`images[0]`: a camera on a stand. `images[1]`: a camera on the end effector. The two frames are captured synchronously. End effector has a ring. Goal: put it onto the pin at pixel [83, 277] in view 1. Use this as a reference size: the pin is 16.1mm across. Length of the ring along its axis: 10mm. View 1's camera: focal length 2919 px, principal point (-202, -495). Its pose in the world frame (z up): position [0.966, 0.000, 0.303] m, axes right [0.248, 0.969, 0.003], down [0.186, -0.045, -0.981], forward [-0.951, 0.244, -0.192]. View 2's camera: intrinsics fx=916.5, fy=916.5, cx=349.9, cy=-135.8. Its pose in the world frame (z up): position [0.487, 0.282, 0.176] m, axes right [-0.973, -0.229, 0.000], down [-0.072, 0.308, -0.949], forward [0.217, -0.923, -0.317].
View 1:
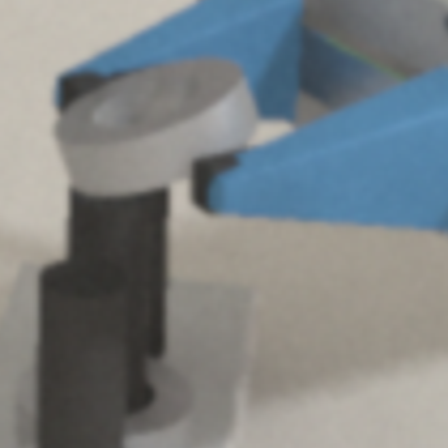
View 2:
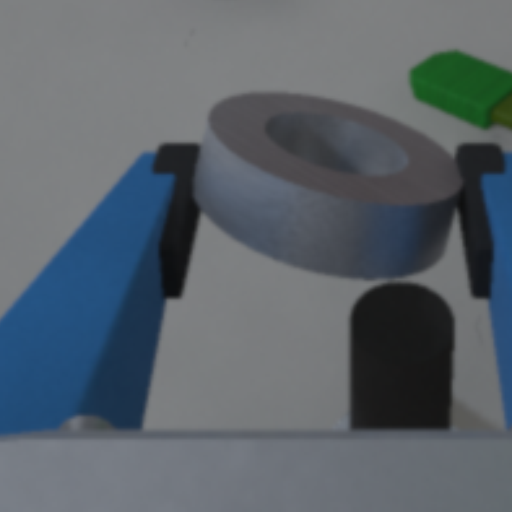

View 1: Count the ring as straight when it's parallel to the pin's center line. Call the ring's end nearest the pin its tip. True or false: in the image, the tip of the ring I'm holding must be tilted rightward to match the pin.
False

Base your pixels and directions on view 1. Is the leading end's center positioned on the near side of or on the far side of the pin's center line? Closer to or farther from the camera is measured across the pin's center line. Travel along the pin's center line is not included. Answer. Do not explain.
Near side

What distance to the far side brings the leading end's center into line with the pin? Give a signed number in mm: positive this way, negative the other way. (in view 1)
5.3

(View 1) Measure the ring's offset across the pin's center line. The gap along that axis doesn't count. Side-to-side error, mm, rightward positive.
13.7 mm

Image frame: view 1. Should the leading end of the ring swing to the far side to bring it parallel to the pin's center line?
Yes

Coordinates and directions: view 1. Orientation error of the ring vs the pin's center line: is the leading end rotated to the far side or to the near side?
Near side
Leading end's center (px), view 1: (164, 150)
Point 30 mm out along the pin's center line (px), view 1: (87, 121)
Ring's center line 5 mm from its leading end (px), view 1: (155, 124)
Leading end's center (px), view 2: (319, 209)
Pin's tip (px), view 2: (402, 320)
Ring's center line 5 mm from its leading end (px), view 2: (328, 173)
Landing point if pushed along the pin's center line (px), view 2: (321, 366)
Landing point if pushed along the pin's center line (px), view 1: (160, 295)

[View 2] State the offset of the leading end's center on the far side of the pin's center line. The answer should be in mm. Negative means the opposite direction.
-8.6
